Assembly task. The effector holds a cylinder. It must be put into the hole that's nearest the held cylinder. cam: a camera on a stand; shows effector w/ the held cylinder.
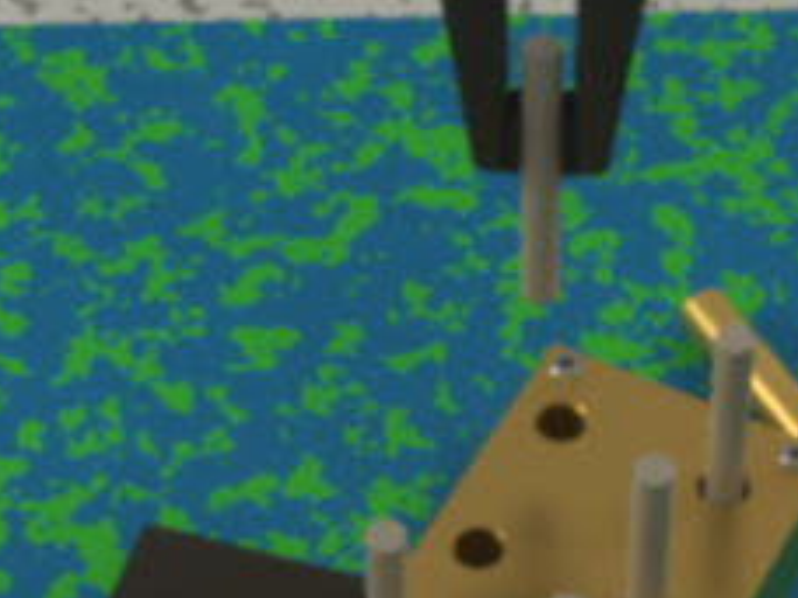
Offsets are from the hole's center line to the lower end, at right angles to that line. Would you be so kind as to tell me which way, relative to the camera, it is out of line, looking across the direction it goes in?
Away from the camera

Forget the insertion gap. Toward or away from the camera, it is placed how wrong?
Too far away from the camera

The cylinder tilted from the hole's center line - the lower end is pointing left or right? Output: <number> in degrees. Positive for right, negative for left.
0.4

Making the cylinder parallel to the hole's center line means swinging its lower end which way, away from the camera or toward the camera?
Away

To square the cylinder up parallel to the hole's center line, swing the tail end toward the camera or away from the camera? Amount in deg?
Toward, 1.9°
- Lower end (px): [540, 290]
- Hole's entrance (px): [560, 421]
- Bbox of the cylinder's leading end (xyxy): [520, 276, 559, 304]
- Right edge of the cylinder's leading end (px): [559, 290]
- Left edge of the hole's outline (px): [535, 420]
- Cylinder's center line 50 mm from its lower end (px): [541, 79]
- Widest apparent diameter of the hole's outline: 50 px
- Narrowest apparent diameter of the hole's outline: 38 px
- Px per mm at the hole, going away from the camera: 4.2
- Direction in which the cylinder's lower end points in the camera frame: [0.02, 0.75, 0.66]
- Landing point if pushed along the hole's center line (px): [537, 411]
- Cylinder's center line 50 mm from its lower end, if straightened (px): [544, 86]
